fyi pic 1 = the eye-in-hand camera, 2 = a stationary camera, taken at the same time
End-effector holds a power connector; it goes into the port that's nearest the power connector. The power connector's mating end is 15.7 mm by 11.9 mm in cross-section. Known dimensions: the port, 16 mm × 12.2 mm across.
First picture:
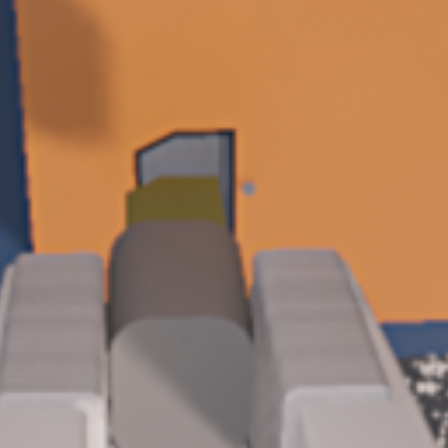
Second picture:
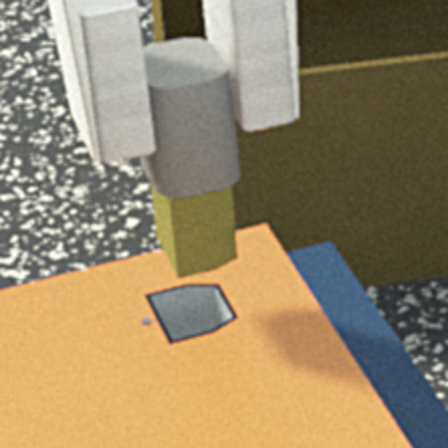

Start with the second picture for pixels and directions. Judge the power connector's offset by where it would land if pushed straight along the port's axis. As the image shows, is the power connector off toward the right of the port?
Yes
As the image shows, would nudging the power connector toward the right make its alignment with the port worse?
Yes
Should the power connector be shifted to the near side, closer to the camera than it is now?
Yes
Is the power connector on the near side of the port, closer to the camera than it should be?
No
